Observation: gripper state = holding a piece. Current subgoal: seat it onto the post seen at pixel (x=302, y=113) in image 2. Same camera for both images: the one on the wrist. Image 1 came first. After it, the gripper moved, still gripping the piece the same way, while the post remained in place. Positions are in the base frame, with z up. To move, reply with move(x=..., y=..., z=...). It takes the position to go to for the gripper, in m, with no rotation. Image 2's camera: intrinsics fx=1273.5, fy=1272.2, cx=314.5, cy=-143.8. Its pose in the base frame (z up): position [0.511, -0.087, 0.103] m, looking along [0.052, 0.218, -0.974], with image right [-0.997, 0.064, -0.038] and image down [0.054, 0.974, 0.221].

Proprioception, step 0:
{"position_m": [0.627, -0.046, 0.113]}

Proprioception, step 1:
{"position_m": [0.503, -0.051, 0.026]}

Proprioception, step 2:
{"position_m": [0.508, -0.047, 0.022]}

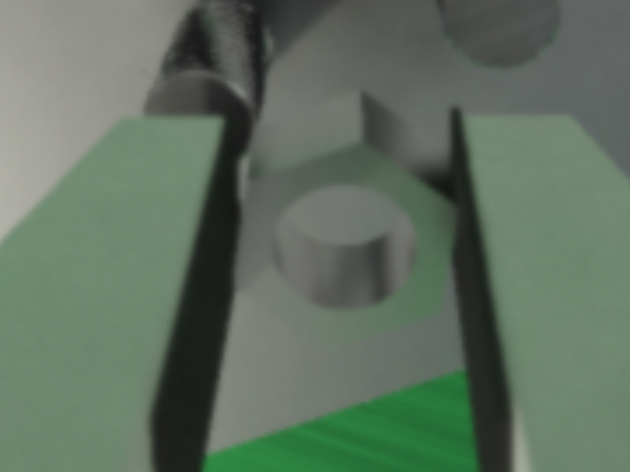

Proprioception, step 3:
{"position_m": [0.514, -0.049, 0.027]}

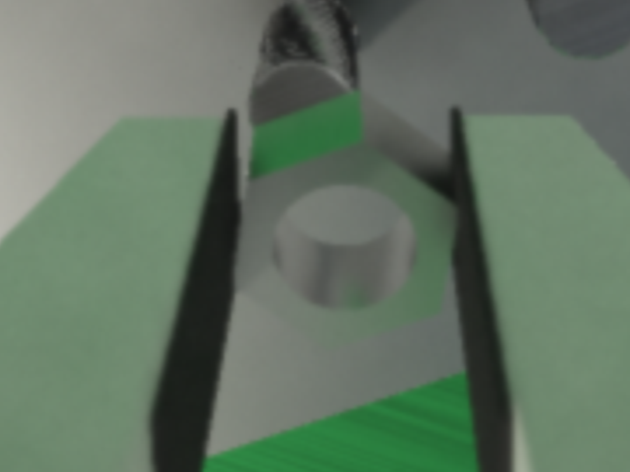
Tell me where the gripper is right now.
[0.514, -0.049, 0.027]
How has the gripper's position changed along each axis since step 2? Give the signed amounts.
[0.006, -0.002, 0.005]
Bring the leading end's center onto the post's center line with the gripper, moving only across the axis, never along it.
move(x=0.517, y=-0.051, z=0.027)
